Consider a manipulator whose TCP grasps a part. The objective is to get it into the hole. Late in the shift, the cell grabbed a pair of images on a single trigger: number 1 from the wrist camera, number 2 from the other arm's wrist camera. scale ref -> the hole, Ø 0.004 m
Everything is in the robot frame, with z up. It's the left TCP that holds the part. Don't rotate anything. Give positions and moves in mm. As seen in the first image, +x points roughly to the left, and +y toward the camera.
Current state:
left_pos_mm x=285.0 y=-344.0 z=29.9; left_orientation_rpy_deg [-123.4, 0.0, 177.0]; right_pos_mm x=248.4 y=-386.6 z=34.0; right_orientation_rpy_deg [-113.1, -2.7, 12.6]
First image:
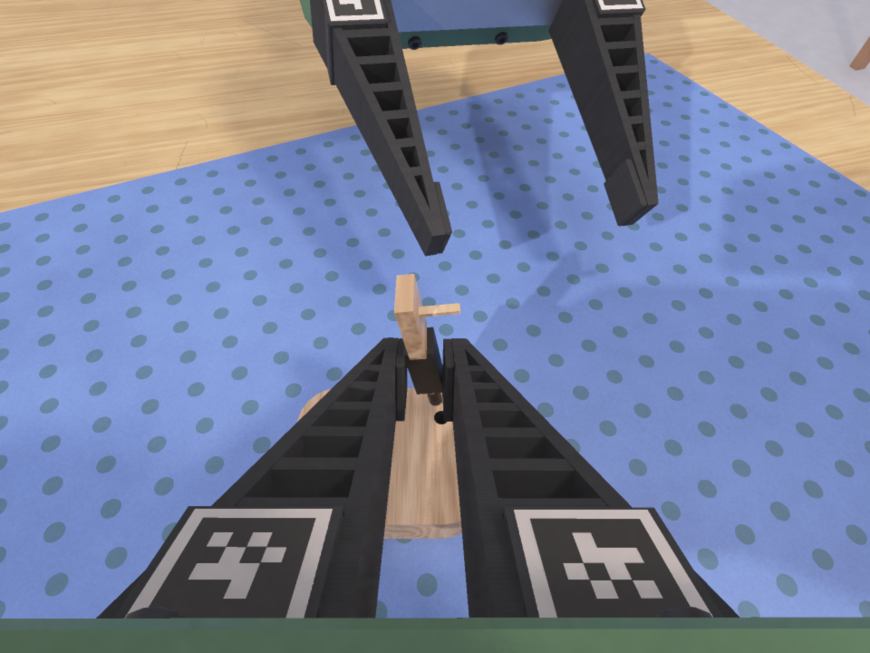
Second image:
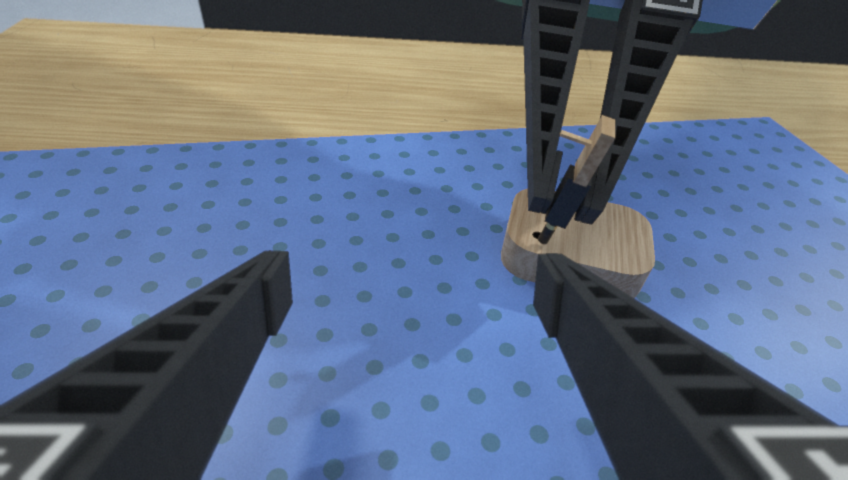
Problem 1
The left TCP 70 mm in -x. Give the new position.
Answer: x=215.0 y=-344.0 z=29.9
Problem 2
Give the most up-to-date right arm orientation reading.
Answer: [-113.1, -2.7, 12.6]
